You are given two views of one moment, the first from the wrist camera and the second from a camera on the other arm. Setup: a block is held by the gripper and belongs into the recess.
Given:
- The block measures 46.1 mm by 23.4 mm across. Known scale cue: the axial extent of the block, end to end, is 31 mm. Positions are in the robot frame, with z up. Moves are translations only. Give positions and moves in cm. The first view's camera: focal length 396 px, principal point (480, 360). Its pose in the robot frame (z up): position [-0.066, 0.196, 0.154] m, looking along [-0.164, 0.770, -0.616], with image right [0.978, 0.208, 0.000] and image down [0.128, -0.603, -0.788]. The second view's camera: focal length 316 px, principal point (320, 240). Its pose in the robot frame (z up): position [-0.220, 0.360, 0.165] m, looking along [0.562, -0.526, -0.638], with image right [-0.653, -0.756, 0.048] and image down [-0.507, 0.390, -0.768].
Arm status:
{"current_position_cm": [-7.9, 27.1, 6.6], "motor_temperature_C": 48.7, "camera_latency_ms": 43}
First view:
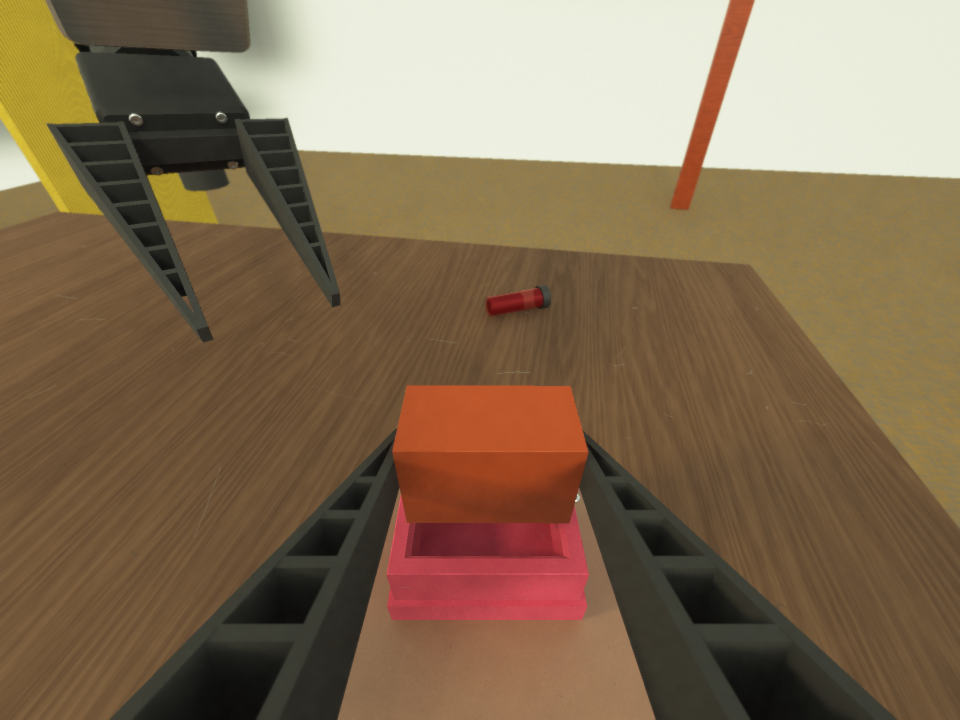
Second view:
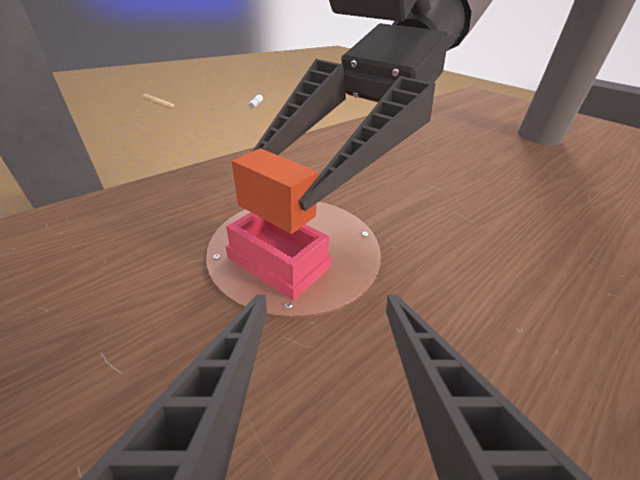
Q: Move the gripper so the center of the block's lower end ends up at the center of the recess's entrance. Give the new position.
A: [-7.9, 27.1, 5.0]
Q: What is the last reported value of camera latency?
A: 43 ms
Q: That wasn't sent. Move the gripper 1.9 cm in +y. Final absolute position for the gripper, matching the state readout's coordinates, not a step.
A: [-7.9, 29.0, 6.6]
